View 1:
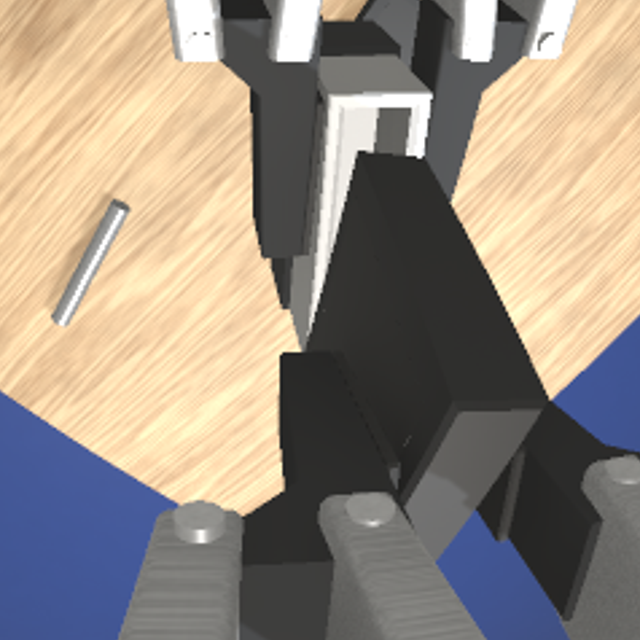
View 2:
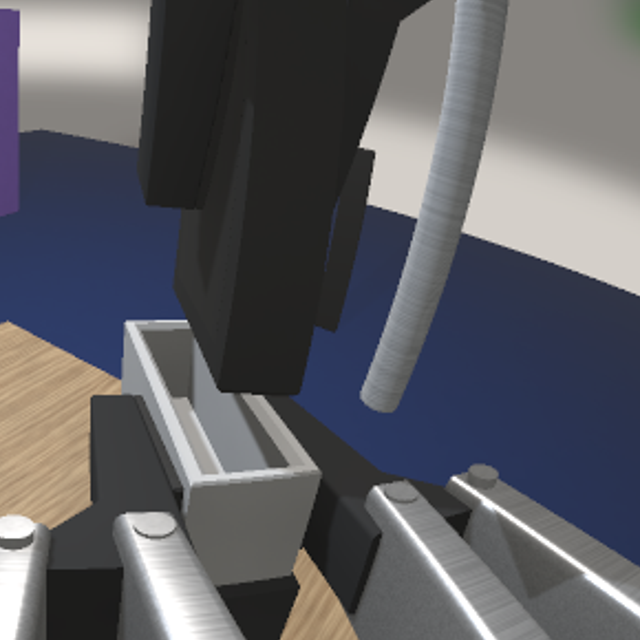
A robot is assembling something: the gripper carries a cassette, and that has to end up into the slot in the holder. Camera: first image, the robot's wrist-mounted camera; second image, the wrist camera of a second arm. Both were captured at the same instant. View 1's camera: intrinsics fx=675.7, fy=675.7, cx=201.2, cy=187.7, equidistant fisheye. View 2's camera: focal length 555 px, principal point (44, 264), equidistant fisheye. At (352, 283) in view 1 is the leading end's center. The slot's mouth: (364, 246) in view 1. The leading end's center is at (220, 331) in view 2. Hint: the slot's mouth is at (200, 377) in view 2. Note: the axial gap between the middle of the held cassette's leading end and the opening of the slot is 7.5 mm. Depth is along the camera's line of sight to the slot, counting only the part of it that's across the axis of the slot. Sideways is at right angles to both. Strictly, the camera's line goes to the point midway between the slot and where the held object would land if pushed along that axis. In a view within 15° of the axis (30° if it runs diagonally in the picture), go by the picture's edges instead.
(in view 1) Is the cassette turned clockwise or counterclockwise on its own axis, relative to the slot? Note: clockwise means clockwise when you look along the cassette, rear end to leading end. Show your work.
Across its leading end, its midline runs from (326, 282) to (378, 285)
Matched to the slot, that would run from (326, 284) to (379, 282)
So it's rolled about 7° clockwise
=> clockwise
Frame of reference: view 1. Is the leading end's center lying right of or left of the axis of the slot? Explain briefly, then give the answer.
Leading end at (352, 283), slot at (364, 246)
Gap along the axis ≈ 7.5 mm
Pushed straight in, it lands at (343, 260)
Its miss has a component of 24.9 px left
Scale that way ≈ 5.19 px/mm
Offset = 24.9 / 5.19 = 4.8 mm
=> left
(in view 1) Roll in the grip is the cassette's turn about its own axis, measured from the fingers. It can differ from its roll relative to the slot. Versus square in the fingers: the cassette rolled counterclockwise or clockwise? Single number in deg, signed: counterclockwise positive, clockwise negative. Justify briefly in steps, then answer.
Across its leading end, its midline runs from (326, 282) to (378, 285)
Square in the fingers, that would run from (326, 284) to (379, 282)
So it's rolled about 7° clockwise
=> -7
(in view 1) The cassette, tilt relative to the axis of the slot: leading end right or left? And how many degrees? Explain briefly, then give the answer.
Leading end at (352, 283)
50 mm back along its center line: (413, 521)
If it were straight, that would be at (440, 511)
The difference has a component of 28.7 px left
At about 7.56 px/mm, that's 28.7 / 7.56 = 3.8 mm
Its rear end leans asin(3.8 / 50) = 4° that way, so its leading end points right
=> 4° right
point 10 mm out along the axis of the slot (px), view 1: (378, 277)
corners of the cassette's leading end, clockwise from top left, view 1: (360, 152), (418, 158), (344, 383), (298, 381)
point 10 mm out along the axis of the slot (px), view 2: (205, 324)
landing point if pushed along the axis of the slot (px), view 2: (216, 369)
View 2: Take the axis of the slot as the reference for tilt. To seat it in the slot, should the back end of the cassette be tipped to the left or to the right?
left
